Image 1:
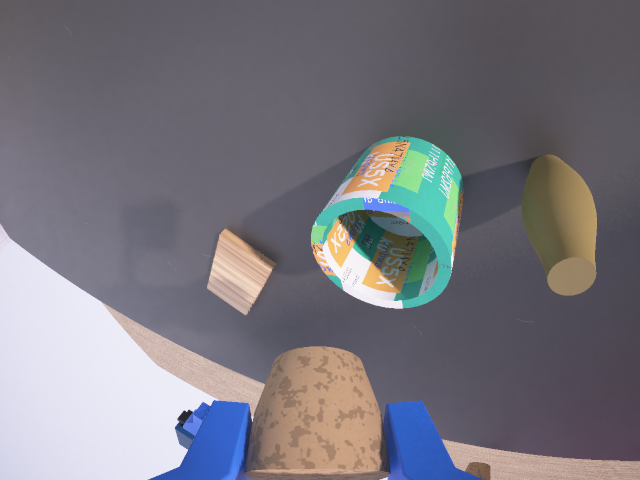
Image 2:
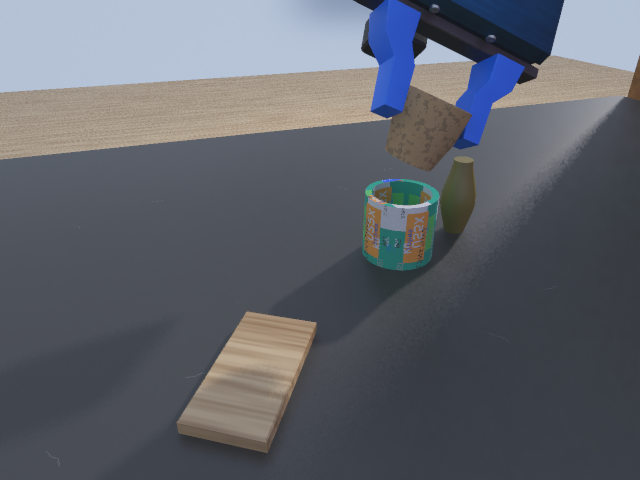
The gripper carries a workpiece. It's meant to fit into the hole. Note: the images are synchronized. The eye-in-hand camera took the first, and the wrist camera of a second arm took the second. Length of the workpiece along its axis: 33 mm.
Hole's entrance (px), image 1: [378, 260]
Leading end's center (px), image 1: [317, 367]
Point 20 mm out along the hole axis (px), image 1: [354, 314]
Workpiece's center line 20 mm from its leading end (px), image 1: [317, 433]
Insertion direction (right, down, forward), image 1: [0.41, -0.63, 0.66]
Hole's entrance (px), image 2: [402, 192]
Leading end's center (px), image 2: [408, 159]
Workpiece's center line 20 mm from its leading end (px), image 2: [426, 123]
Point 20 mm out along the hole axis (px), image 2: [404, 159]
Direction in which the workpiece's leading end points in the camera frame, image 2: [-0.40, 0.85, 0.35]
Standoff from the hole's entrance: 28 mm
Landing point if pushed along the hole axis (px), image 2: [403, 209]
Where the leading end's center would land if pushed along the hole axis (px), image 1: [351, 298]
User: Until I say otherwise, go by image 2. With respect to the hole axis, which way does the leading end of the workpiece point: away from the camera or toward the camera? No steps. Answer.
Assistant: Toward
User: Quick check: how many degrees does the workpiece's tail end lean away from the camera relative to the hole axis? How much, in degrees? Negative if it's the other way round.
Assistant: 10
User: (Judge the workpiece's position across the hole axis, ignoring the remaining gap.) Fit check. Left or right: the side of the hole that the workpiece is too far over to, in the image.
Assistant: Right
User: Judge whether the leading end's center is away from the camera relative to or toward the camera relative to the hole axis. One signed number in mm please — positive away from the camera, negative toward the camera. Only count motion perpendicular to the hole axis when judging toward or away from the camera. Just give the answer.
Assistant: -22
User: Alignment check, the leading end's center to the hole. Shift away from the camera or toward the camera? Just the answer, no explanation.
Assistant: Away
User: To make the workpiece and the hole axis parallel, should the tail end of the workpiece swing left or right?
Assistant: Left
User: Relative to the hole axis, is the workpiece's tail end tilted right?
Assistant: Yes
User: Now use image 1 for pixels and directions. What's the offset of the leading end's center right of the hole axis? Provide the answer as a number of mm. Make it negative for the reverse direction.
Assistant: -3
